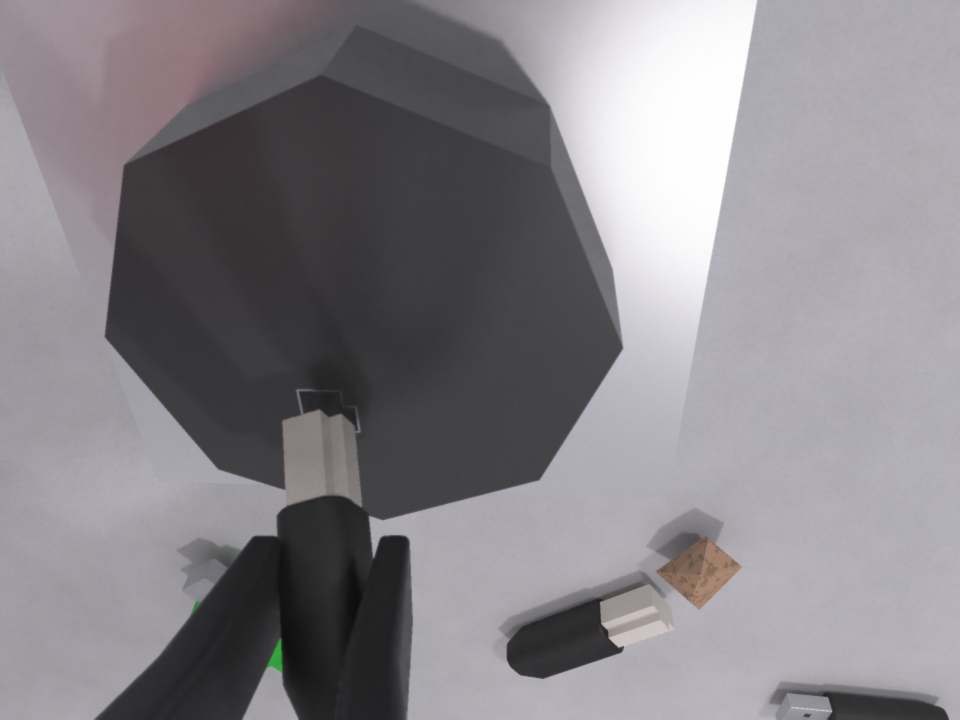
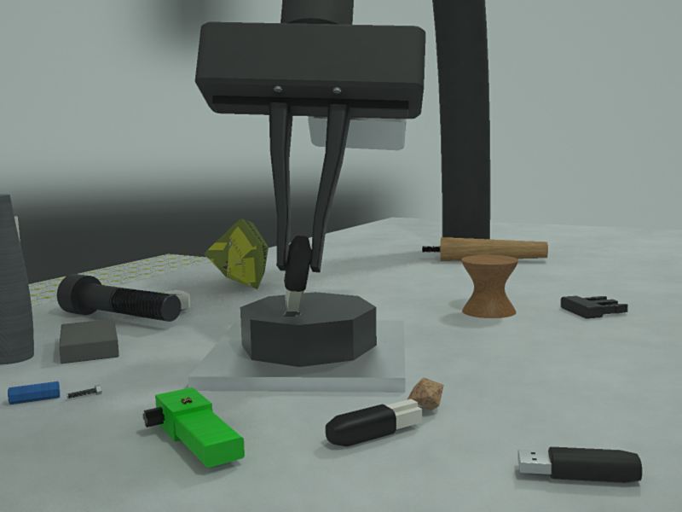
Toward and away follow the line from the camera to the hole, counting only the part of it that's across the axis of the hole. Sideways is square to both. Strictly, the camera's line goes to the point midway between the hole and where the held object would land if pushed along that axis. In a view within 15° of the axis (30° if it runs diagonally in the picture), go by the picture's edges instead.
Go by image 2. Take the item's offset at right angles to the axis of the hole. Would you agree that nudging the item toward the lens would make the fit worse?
No

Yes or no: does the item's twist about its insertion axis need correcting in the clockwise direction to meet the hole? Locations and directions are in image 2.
Yes

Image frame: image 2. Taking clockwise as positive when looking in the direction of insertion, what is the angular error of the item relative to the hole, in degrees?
-16°

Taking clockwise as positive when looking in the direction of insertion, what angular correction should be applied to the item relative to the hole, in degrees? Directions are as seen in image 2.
16°

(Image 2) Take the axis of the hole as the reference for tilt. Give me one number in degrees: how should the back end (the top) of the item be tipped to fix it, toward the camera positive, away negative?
-24°

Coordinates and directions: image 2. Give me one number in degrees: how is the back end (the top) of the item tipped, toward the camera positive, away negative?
+24°

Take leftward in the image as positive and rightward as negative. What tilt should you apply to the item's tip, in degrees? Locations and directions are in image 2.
-9°

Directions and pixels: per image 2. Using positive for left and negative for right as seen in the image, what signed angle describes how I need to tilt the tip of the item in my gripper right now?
-9°

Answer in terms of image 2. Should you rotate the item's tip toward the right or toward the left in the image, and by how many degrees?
Toward the right, 9°
